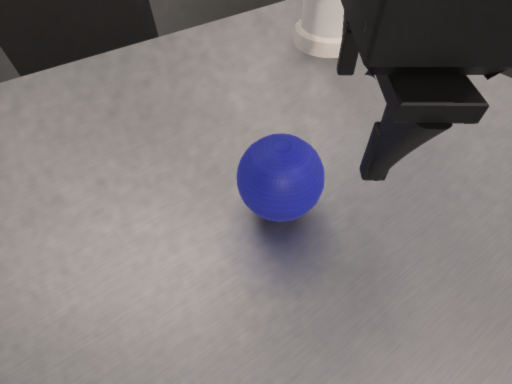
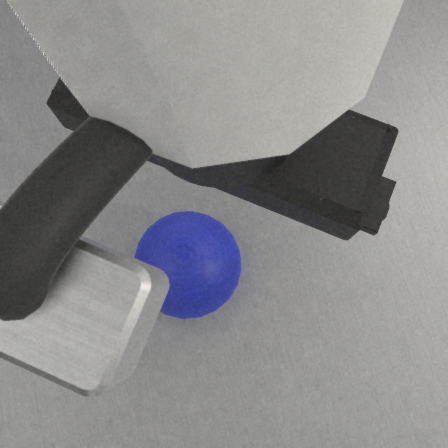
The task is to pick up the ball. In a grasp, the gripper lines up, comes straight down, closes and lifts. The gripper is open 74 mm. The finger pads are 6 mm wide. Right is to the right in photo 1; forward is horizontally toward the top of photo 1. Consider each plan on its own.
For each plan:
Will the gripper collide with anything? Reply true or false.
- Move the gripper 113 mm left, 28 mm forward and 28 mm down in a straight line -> false
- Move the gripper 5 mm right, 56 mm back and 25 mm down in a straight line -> false
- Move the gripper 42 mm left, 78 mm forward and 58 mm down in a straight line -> true
